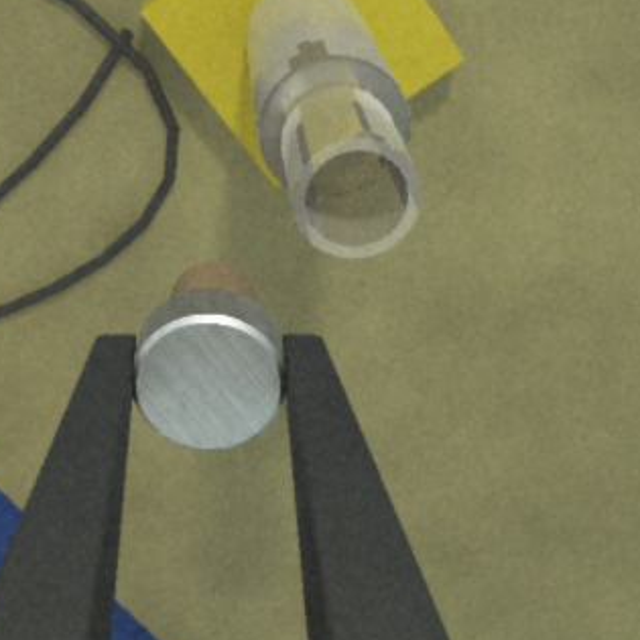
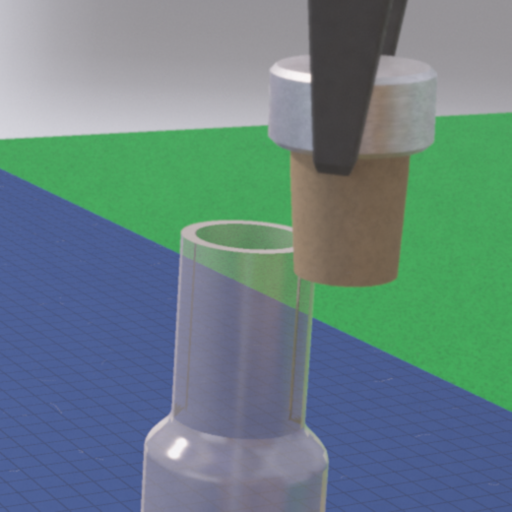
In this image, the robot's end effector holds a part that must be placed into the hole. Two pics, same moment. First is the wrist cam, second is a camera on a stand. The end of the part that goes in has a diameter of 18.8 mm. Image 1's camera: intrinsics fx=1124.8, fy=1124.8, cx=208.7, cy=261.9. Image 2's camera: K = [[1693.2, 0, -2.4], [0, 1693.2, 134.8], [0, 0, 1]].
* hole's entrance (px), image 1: [356, 199]
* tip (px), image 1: [213, 300]
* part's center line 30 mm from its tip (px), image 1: [208, 374]
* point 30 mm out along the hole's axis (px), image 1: [377, 265]
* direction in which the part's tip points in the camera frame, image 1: [0.03, -0.39, 0.92]
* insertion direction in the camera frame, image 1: [0.00, -0.42, 0.91]
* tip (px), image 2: [345, 272]
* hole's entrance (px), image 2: [249, 236]
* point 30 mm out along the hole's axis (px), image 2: [258, 74]
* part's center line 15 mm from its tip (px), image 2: [348, 183]
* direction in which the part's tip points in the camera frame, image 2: [0.01, 0.98, 0.20]
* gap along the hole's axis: 2.3 mm
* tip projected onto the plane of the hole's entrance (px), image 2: [344, 285]
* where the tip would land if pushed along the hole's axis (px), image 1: [213, 295]

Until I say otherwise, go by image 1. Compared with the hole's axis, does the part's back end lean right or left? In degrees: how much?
left, 1 degree

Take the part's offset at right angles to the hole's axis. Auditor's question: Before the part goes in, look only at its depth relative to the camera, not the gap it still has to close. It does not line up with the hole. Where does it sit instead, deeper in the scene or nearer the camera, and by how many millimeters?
Deeper in the scene, 15.9 mm

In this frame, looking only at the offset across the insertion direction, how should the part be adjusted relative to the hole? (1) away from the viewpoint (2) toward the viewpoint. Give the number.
2

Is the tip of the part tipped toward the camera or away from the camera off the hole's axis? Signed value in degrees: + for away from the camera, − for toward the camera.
2

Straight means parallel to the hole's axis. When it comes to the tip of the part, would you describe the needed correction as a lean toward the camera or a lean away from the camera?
Toward

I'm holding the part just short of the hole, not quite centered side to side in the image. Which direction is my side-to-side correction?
Rightward.

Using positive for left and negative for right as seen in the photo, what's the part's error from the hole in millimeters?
+30.2 mm
